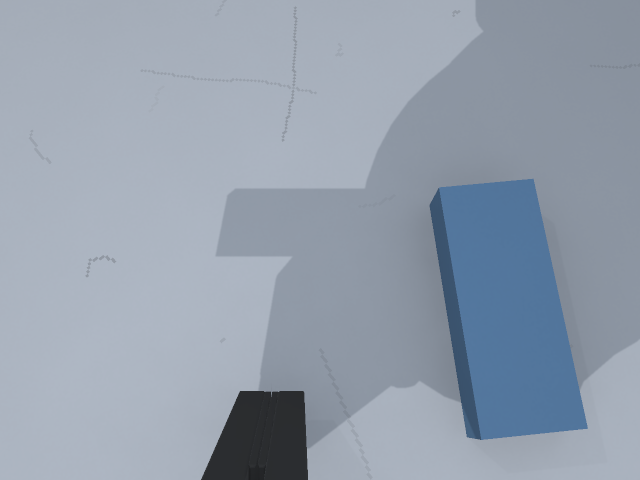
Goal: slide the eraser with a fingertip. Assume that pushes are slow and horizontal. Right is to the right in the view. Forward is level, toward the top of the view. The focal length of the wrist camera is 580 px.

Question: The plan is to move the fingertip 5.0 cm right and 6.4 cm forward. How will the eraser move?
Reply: It slides, and turns clockwise by about 25° (seen from above).

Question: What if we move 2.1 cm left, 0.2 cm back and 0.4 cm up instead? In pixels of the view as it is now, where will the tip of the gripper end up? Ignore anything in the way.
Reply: [169, 438]

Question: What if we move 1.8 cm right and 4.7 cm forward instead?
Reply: [350, 219]
